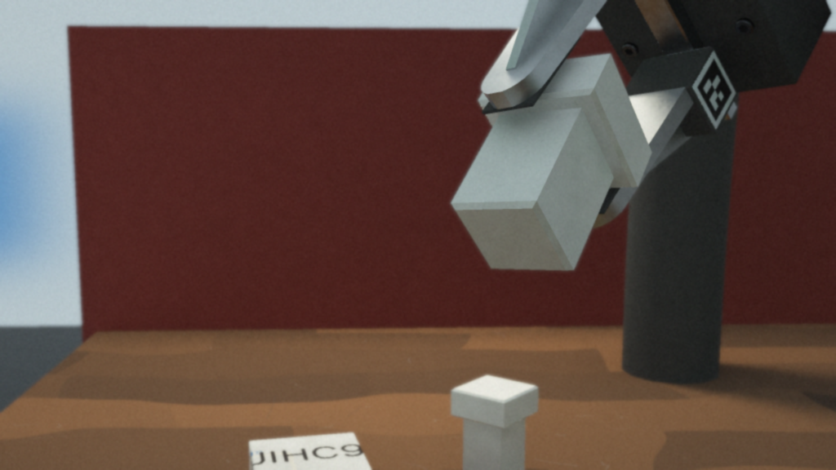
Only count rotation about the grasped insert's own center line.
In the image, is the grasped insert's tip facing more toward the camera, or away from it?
Toward

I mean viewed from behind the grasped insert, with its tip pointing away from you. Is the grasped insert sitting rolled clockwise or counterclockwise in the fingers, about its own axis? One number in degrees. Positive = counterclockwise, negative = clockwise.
9
